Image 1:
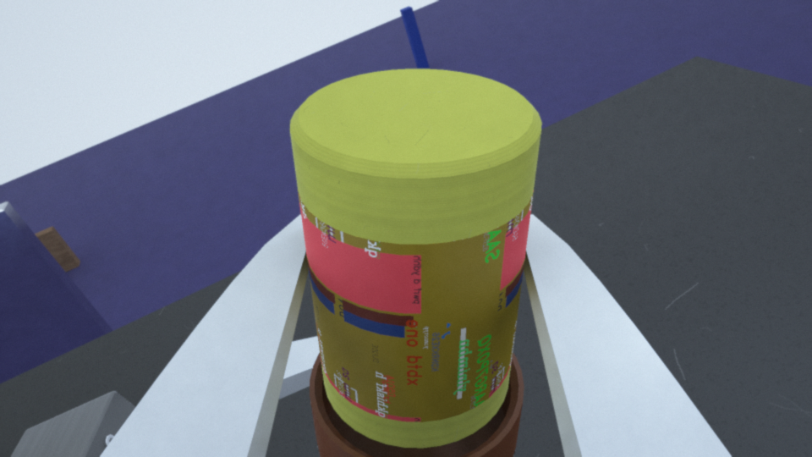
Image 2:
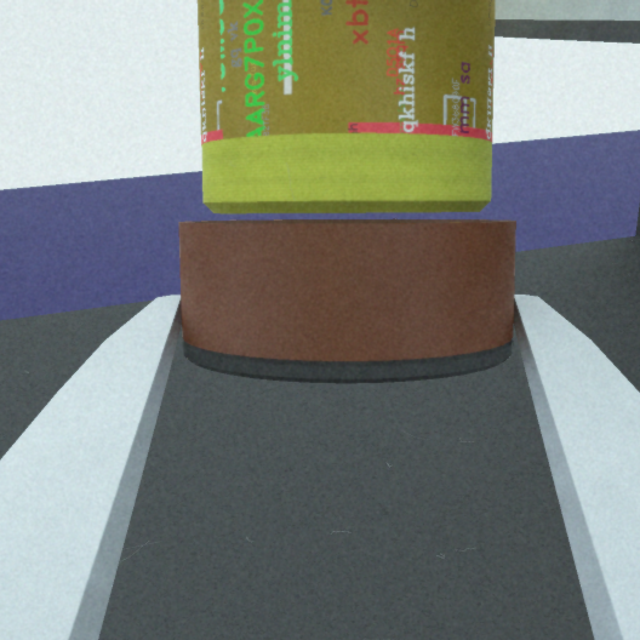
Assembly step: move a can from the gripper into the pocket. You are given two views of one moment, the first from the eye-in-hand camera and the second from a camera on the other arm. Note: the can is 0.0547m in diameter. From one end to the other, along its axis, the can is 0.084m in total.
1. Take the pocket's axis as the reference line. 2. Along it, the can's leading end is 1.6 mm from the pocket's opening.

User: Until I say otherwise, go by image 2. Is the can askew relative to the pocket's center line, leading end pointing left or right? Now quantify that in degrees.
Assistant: 0°
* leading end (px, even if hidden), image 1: (416, 372)
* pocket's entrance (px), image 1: (416, 376)
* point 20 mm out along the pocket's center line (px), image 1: (416, 327)
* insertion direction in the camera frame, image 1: [0.01, 0.82, 0.57]
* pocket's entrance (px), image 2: (346, 221)
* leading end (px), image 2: (346, 212)
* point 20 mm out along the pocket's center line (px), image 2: (346, 114)
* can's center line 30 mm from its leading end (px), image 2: (346, 51)
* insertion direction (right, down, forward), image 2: [0.00, 0.99, 0.14]
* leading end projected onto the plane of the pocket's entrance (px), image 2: (346, 221)
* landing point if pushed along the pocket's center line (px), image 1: (416, 375)
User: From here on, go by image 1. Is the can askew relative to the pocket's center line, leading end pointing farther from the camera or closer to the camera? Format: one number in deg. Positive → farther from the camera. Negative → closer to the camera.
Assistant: 0
